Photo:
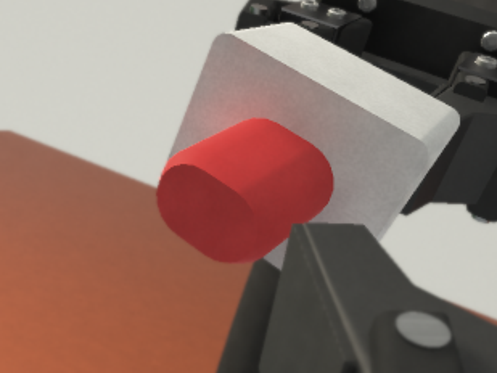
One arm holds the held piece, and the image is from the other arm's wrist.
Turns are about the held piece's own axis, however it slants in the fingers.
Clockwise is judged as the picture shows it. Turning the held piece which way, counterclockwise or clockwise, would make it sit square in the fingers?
Counterclockwise

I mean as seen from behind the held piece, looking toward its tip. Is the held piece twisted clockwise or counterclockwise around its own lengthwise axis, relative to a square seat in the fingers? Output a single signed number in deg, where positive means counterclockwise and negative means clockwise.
8
